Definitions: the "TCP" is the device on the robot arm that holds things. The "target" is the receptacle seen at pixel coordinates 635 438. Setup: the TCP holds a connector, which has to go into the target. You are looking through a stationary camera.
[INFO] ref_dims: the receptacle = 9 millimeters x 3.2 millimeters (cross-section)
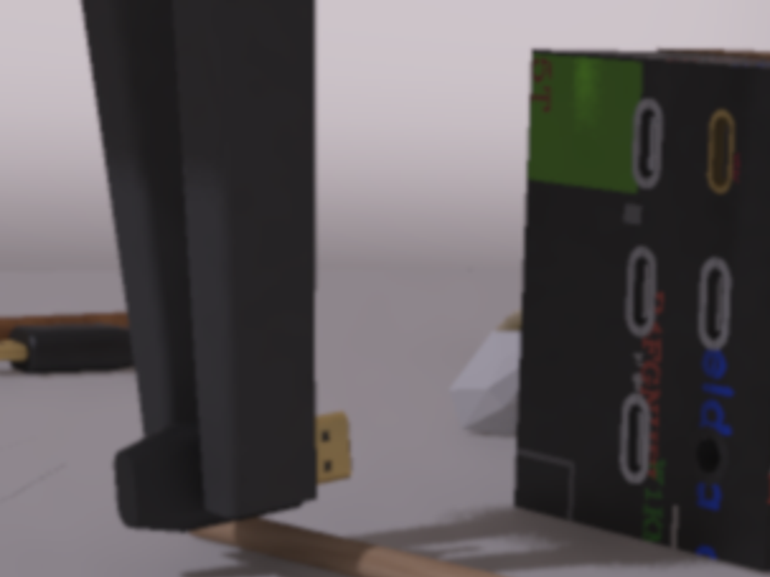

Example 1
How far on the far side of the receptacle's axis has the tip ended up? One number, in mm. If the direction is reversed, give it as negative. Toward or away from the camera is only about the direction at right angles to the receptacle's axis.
7.6

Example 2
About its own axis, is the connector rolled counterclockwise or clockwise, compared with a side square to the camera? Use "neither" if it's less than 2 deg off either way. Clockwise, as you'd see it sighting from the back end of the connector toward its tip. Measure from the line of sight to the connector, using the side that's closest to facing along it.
Clockwise

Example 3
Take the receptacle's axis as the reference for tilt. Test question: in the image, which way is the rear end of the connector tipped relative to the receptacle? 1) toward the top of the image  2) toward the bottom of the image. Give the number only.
2

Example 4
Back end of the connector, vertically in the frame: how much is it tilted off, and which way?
6°, down

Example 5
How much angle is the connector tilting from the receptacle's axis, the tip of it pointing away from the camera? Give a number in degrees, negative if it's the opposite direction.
-7

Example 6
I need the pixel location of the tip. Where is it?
[346, 444]

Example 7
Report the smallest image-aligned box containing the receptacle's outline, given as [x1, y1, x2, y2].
[626, 403, 644, 474]

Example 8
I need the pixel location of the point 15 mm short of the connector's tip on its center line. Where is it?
[231, 468]

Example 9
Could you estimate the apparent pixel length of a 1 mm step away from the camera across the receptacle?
5.0

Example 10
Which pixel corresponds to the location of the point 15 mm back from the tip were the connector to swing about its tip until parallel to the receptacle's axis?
[237, 454]

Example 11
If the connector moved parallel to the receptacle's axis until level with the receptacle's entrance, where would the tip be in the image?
[596, 421]

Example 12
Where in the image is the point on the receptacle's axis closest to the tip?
[384, 463]
